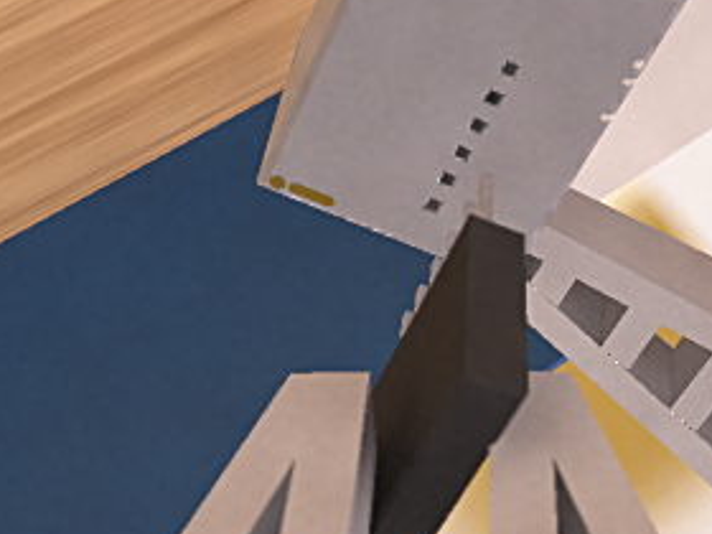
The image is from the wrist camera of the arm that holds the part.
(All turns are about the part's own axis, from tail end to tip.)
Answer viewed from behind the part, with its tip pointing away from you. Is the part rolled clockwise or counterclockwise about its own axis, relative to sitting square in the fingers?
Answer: clockwise
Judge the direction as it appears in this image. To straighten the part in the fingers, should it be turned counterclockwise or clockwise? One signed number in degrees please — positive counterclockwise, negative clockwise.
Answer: 26
